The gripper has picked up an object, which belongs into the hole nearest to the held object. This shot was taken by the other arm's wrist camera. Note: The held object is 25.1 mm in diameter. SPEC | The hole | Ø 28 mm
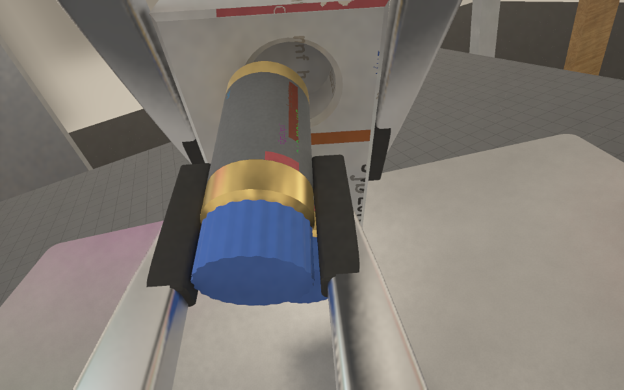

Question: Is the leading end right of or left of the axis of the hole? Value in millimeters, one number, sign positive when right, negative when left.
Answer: -7.4
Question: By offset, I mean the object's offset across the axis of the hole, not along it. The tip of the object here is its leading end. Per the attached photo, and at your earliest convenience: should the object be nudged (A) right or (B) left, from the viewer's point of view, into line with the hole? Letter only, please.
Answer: A
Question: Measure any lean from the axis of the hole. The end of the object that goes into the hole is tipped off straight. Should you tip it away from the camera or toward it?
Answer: away
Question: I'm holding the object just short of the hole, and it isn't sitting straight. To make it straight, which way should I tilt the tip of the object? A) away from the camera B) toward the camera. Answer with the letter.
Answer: A
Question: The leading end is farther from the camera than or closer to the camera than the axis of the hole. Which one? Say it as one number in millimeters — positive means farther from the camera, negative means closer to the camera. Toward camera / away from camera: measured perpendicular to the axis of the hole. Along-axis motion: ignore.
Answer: 1.4
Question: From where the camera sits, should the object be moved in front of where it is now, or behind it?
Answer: in front
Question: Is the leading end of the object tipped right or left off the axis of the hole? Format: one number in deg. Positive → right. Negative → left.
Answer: 1
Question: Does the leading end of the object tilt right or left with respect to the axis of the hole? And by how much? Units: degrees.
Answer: Right, 1°
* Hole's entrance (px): (292, 89)
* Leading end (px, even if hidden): (268, 95)
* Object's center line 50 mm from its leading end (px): (258, 232)
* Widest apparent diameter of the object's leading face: 68 px
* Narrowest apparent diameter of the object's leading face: 57 px
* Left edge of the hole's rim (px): (247, 87)
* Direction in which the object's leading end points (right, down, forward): [-0.04, -0.79, 0.62]
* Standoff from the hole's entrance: 1.8 mm
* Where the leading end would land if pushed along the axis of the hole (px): (268, 92)
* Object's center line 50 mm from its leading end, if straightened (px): (260, 221)
